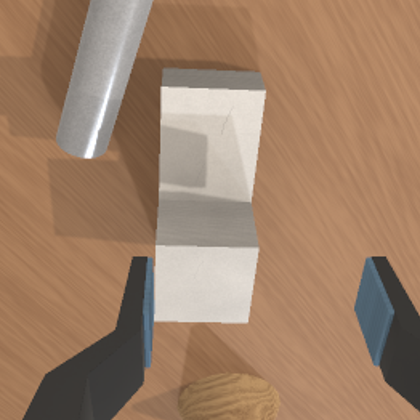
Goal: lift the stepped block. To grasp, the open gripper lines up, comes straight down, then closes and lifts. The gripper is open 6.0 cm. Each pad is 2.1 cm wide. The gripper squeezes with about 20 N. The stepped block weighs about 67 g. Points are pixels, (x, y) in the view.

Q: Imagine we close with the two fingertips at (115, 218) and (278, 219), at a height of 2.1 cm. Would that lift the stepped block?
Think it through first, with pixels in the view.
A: Way in: clear.
The fingers overlap it by 1.8 cm from their tips.
Width at the pads: 3.4 cm
Once gripped, the pads press on it head-on.
Weight: about 67 g
Center of mass: (204, 212), 0.1 cm horizontally from the middle of where it's gripped
The pads can hold that.
Answer: Yes.
